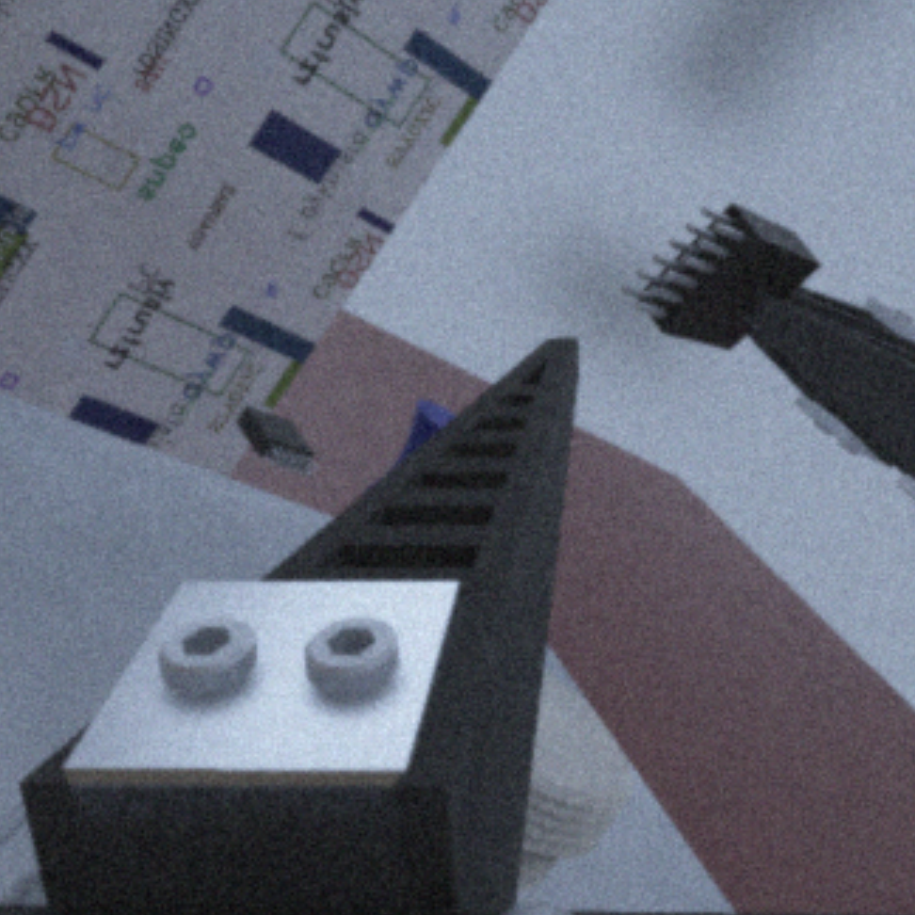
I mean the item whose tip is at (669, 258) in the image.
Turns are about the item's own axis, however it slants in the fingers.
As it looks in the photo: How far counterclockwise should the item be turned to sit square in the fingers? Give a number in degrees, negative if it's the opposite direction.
17.2

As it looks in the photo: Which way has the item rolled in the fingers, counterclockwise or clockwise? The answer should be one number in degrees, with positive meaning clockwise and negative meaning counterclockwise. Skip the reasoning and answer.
17.2
